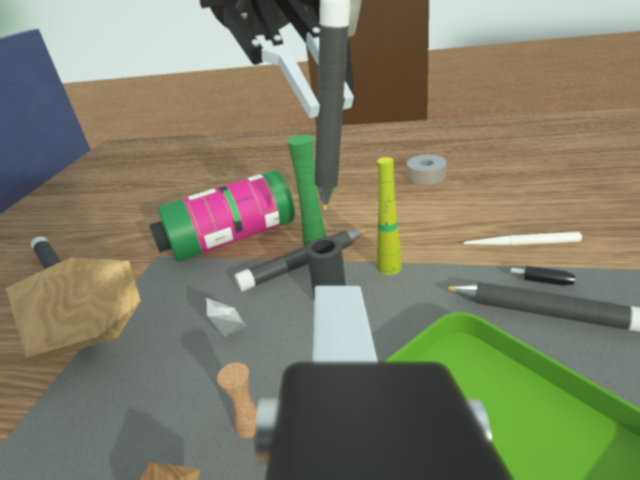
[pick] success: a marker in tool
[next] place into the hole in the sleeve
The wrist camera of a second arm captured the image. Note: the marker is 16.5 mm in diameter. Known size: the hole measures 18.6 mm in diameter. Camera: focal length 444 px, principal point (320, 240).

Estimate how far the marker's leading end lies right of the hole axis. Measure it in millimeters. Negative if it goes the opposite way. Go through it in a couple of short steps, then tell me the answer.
Leading end at (324, 209), hole at (323, 246)
Gap along the axis ≈ 34.7 mm
Pushed straight in, it lands at (329, 248)
Its miss has a component of 6.0 px right
Scale that way ≈ 1.3 px/mm
Offset = 6.0 / 1.3 = 4.6 mm
=> 4.6
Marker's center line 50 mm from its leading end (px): (328, 143)
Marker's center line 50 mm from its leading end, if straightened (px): (316, 144)
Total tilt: 9°
